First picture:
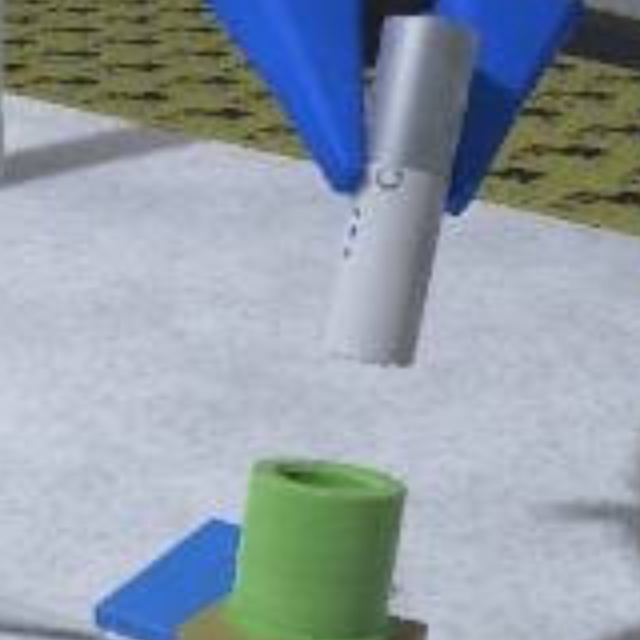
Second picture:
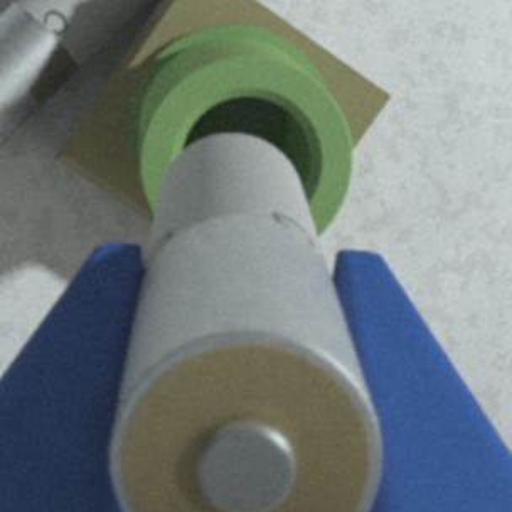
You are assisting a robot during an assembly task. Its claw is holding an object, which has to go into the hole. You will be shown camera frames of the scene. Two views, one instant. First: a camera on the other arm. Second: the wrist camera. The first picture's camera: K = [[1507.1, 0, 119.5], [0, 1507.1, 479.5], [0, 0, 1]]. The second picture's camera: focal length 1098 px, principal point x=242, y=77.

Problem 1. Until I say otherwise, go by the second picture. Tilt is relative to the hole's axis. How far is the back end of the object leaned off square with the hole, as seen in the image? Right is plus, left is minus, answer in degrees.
-3.5°
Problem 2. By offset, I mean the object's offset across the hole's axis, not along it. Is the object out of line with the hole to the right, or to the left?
left
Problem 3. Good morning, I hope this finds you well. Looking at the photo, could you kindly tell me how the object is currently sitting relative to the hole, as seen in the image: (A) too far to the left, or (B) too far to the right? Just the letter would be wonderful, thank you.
A
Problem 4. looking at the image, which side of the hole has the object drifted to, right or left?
left
